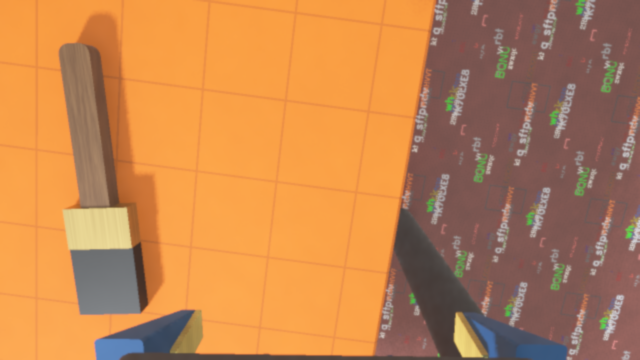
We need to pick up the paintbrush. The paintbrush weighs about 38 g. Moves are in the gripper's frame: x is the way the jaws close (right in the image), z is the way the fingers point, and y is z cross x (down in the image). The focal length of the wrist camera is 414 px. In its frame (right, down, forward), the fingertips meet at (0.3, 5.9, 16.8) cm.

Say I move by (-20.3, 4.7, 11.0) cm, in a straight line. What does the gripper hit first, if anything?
The paintbrush

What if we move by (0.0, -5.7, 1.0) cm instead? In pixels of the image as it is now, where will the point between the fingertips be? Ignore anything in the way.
(328, 182)

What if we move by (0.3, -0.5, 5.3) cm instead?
(333, 263)

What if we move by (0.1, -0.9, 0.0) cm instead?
(331, 304)

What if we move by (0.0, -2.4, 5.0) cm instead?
(328, 230)

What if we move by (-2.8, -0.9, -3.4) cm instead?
(241, 355)

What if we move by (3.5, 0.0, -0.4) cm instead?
(415, 330)

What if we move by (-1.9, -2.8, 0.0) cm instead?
(280, 258)

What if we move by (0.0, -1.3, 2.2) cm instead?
(328, 272)
